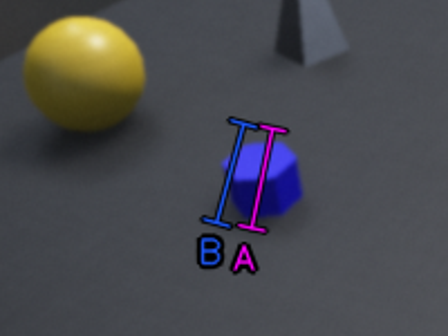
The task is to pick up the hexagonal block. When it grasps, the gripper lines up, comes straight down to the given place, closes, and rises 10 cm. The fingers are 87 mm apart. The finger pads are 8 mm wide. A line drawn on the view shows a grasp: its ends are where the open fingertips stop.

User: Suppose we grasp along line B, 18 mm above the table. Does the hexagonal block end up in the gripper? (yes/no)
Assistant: no
